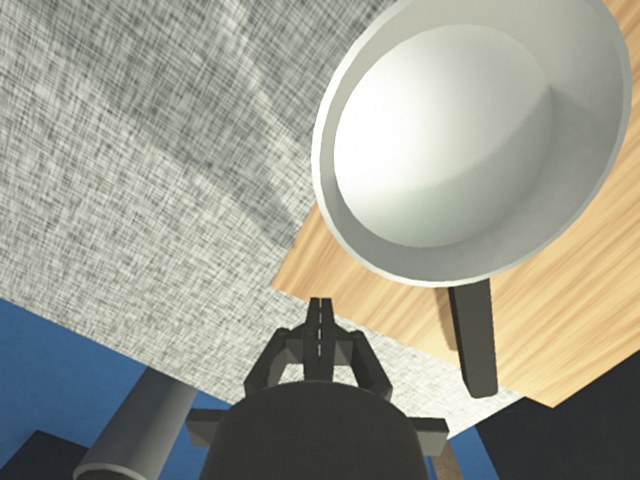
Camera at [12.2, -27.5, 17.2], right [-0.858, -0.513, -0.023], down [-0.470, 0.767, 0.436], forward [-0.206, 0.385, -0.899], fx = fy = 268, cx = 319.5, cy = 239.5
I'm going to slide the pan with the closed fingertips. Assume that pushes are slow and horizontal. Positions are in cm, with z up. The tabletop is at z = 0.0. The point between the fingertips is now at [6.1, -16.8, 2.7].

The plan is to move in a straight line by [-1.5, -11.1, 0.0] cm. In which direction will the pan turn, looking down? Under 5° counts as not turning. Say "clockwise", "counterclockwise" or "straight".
straight

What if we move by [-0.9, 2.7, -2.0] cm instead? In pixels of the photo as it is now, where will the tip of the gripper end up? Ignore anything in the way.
[313, 318]

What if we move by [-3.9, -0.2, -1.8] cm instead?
[365, 312]
